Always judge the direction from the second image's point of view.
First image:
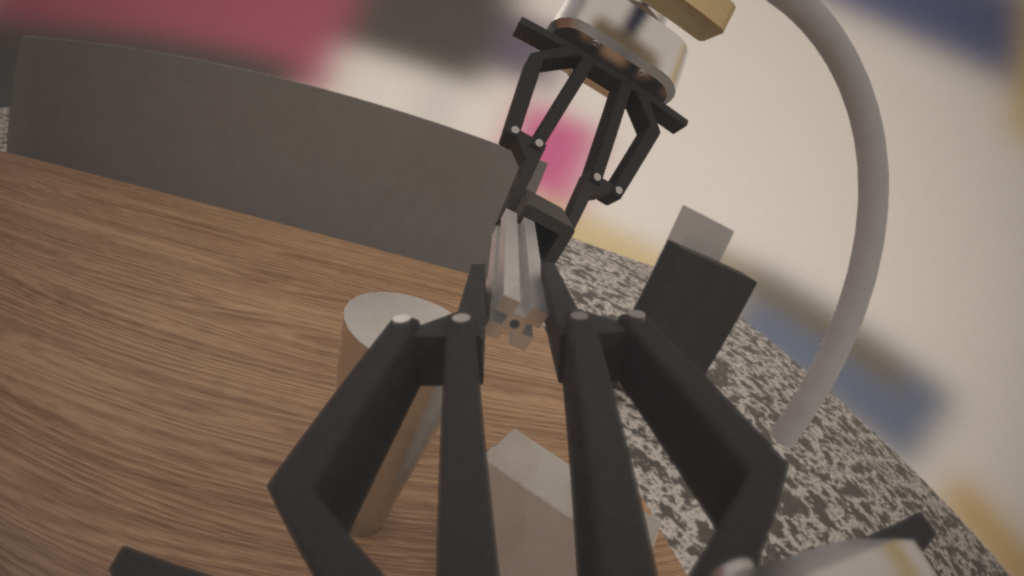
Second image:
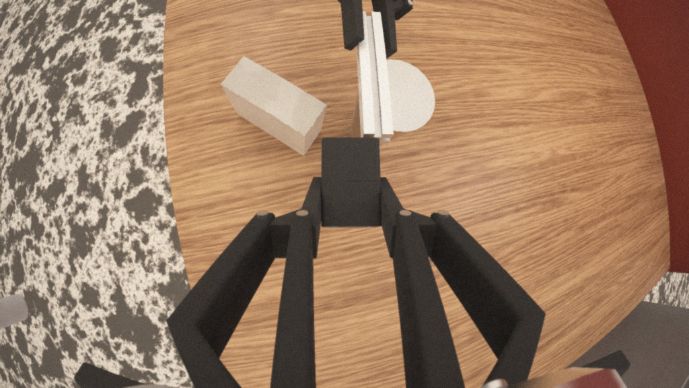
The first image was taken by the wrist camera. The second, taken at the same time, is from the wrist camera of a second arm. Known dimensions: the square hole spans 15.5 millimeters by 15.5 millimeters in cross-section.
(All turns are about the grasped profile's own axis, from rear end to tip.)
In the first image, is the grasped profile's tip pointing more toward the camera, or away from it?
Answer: away

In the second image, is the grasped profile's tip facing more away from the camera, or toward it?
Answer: toward

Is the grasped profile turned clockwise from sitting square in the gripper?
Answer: no

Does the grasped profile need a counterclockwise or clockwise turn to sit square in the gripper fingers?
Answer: clockwise
